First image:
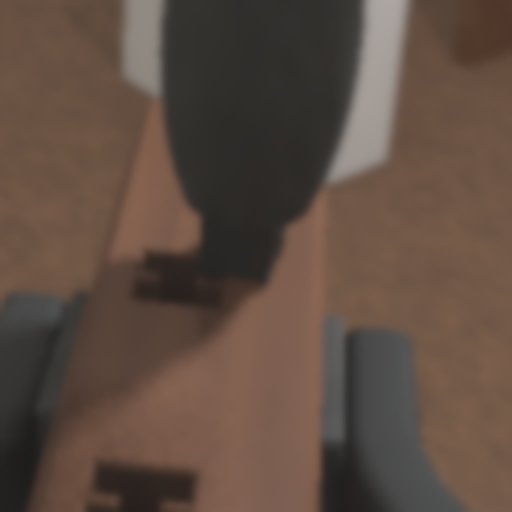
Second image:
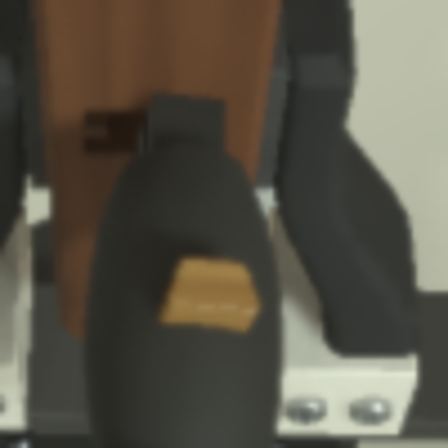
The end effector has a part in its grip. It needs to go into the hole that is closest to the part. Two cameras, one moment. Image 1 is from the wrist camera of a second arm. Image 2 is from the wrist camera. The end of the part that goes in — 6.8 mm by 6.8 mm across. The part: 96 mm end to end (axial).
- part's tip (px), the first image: x=241, y=259
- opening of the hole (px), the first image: x=180, y=277
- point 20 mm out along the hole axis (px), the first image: x=192, y=82
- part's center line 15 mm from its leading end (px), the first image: x=254, y=118
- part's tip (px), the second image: x=182, y=114
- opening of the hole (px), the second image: x=124, y=135
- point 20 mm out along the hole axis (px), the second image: x=121, y=320
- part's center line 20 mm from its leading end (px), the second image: x=182, y=304
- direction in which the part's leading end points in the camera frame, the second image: [0.05, -0.89, 0.45]
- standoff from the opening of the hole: 0.1 mm
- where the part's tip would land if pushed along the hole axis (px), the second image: x=182, y=113
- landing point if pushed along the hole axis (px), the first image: x=241, y=261
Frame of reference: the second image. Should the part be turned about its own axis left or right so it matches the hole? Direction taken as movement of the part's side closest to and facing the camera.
left
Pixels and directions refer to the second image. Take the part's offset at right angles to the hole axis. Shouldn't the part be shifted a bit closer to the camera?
No
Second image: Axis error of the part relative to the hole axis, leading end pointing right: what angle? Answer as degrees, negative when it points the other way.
0
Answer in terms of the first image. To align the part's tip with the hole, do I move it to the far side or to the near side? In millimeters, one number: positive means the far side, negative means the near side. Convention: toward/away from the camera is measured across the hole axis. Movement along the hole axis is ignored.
-3.5
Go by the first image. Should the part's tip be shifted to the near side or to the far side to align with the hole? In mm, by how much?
3.5 mm to the near side
